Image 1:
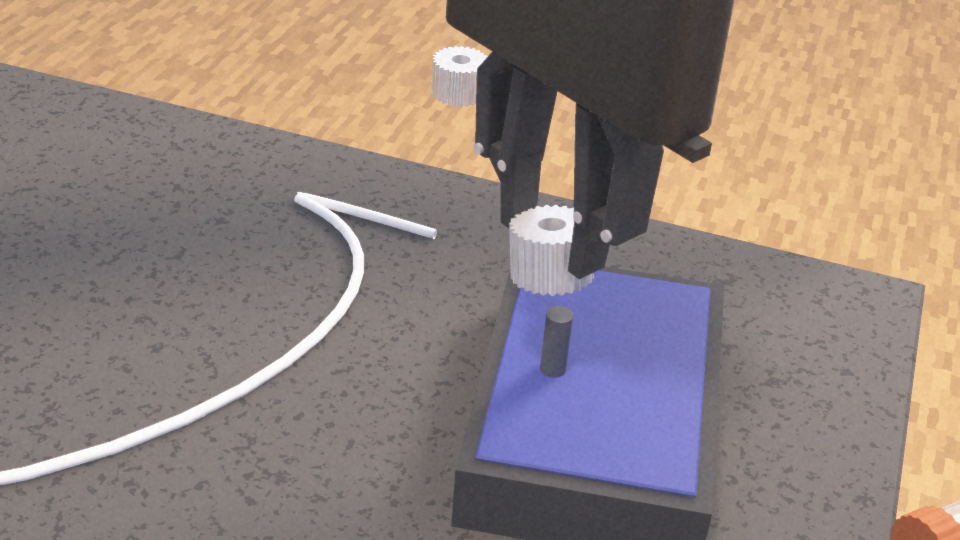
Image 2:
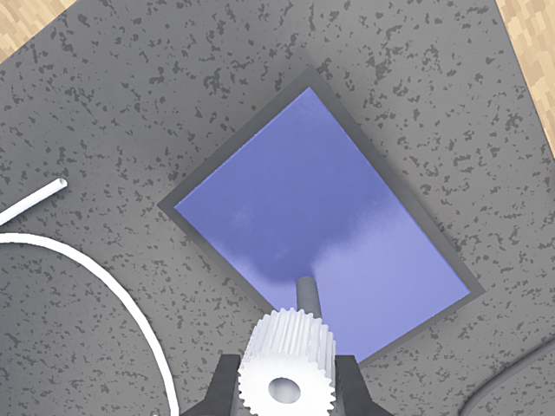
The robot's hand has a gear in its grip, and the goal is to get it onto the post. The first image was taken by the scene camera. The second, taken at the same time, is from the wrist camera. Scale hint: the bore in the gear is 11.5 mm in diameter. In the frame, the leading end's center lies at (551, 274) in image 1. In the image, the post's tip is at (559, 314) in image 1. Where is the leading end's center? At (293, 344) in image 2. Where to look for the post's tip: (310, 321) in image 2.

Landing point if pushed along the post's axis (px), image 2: (292, 320)
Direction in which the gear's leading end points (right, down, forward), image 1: [0.02, 0.87, 0.49]
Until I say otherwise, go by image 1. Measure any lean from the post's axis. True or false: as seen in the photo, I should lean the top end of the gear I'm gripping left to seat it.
False
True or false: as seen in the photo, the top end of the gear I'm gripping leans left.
True
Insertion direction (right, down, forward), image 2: [0.02, -0.32, 0.95]
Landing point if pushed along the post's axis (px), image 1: (548, 303)
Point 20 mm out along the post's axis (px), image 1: (564, 275)
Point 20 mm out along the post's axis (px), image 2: (313, 354)
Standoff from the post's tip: 15 mm
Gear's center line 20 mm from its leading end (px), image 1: (552, 231)
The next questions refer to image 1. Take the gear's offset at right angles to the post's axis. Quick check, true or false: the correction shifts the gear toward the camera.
True
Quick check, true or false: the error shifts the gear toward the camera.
False
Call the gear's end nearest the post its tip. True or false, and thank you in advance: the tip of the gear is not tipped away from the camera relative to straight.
True
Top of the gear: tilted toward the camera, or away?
Away
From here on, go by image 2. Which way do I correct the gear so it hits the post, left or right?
right
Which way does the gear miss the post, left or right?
left
